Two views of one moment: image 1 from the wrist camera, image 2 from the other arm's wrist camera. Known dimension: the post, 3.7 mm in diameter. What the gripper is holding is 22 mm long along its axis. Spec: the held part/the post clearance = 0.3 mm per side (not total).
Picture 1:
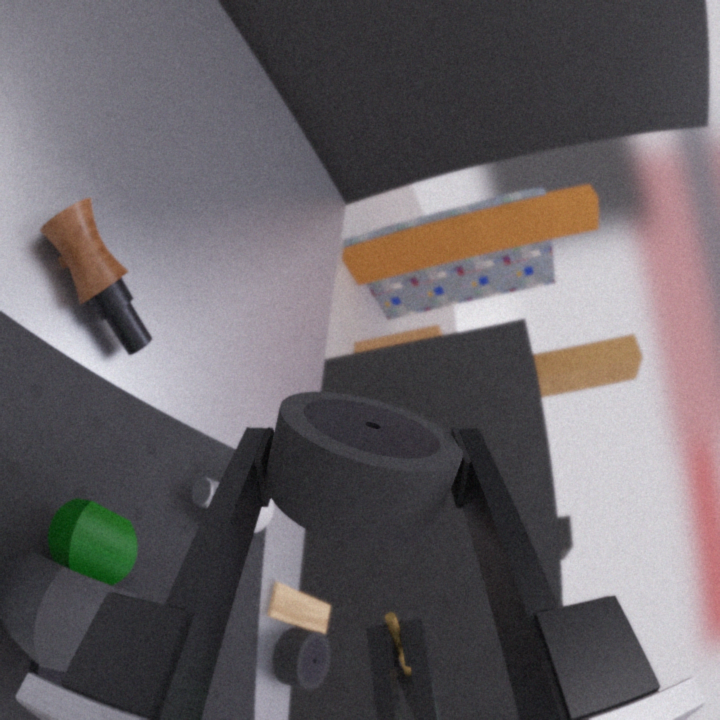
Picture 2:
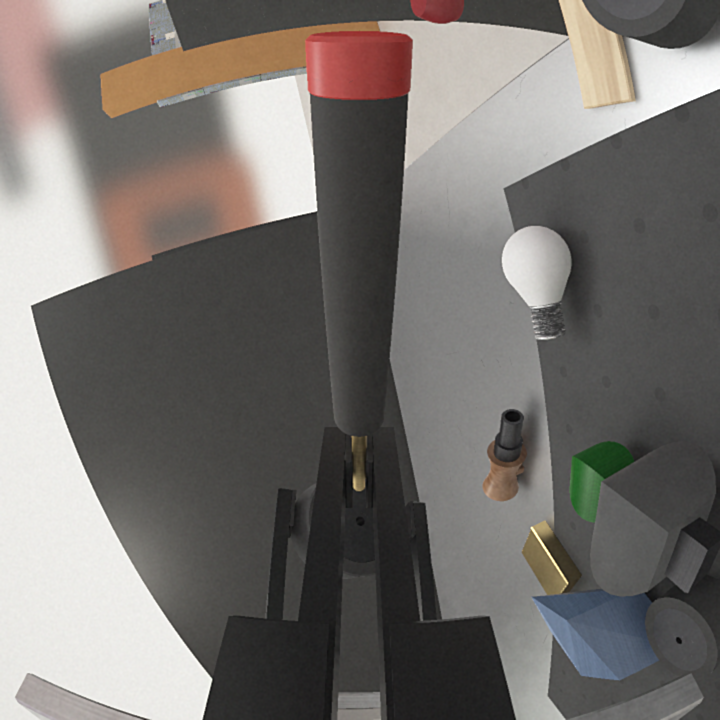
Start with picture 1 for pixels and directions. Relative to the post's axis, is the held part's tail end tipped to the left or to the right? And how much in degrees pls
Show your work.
Leading end at (352, 495)
20 mm back along its center line: (371, 431)
If it were straight, that would be at (333, 433)
The difference has a component of 36.7 px to the right
At about 3.84 px/mm, that's 36.7 / 3.84 = 9.6 mm
Its tail end leans asin(9.6 / 20) = 29° that way, so its leading end points to the left
So: right, 29°

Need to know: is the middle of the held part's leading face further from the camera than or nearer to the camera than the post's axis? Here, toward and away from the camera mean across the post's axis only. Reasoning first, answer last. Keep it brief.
Picture 1: leading end at (352, 495), post at (390, 616)
Picture 2: leading end at (360, 521), post at (359, 485)
Let g be the gap along the axis, d the offset away from picture 1's camera, and s the offset to the right in picture 1
s ≈ 0.3 mm
In picture 1 it looks 35.4 mm out along the axis: 0.63 g + 0.78 d = 35.4
In picture 2 it looks 15.7 mm out along the axis: 0.38 g - 0.91 d - 0.19 s = 15.7
Solving: g = 51.2 mm, d = 4.1 mm
So: further
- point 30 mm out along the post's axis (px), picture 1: (370, 558)
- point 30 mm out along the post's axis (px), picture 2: (359, 514)
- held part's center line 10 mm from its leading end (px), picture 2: (349, 524)
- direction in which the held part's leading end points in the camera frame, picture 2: [0.47, -0.51, -0.72]
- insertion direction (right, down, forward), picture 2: [0.00, -0.65, -0.76]
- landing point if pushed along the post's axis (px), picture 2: (360, 474)
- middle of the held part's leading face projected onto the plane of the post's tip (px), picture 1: (388, 608)

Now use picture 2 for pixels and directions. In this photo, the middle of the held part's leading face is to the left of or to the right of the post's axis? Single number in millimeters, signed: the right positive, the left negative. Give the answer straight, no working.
0.5
